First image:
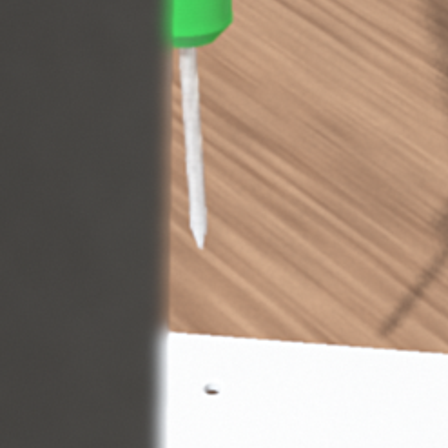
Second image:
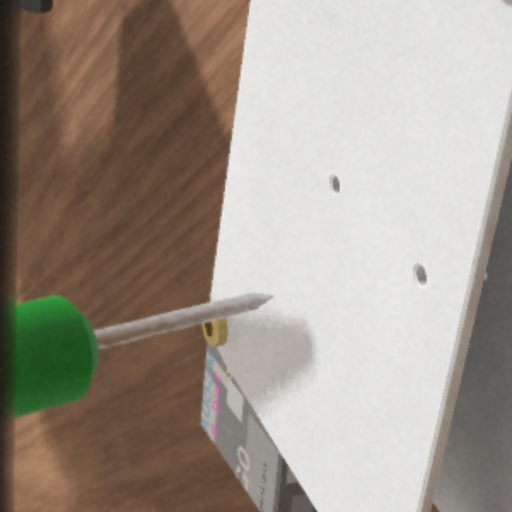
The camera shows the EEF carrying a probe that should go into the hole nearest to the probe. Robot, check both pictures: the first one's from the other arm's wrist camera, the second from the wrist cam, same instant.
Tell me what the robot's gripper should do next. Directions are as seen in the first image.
Tilt the probe's tail end 2° right and 16° to the near side, pivoting on its tip. Shift the probe 1.0 mm right and 2.6 mm to the near side. Then slide it straight in.
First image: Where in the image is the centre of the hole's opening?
[212, 386]
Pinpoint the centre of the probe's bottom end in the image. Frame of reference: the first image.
[200, 248]
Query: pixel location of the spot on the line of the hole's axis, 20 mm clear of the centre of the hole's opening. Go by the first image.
[209, 271]
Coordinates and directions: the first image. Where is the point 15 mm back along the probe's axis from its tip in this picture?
[193, 133]
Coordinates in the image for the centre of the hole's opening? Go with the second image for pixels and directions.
[419, 275]
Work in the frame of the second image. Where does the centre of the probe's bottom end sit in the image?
[272, 296]
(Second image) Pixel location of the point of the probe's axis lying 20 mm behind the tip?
[131, 331]
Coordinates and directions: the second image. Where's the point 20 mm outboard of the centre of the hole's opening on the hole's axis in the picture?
[273, 293]
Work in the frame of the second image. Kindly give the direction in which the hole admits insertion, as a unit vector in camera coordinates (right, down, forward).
[0.94, -0.04, 0.34]
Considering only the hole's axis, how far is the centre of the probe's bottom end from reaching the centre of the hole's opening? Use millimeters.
21.4 mm
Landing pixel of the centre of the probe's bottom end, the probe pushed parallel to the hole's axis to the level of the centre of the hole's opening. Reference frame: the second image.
[431, 277]
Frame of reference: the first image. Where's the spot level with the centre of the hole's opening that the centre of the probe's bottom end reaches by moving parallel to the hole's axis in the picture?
[204, 372]
